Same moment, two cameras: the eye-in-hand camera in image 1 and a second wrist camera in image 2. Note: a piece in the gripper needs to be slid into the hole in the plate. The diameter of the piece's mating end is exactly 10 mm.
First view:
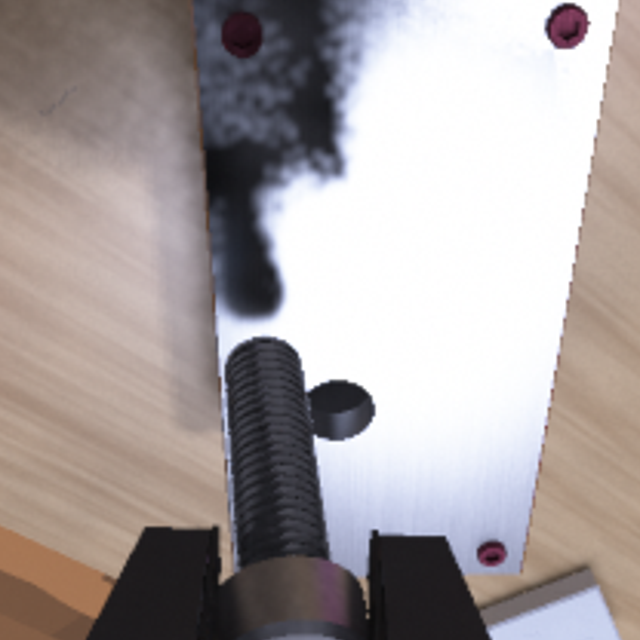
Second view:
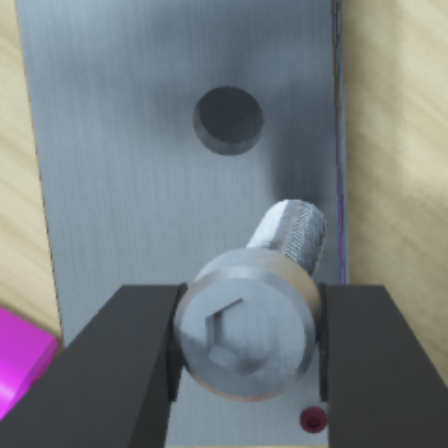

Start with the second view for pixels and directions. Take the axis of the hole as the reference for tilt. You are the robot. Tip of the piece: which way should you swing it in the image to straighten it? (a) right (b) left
b

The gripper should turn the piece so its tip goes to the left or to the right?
So the tip goes to the left.

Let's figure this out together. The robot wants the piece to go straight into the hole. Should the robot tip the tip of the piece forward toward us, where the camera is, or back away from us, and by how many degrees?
Forward toward us, 4.9 degrees.

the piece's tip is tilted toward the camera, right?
no

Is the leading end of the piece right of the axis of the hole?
yes

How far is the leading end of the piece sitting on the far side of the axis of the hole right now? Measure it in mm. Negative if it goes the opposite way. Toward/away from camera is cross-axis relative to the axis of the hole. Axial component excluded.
+11
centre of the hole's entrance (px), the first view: [337, 410]
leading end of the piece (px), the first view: [263, 365]
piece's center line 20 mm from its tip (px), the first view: [275, 480]
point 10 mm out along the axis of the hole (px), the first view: [340, 455]
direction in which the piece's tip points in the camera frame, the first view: [-0.08, -0.74, 0.66]
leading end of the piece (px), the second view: [295, 231]
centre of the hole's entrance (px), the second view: [228, 121]
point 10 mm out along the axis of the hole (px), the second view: [221, 140]
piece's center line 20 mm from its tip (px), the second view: [276, 269]
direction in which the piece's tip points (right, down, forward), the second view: [0.11, -0.30, 0.95]
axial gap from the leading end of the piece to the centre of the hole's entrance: 9 mm
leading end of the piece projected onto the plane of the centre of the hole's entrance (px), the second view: [297, 210]
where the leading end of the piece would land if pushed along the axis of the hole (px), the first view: [263, 324]
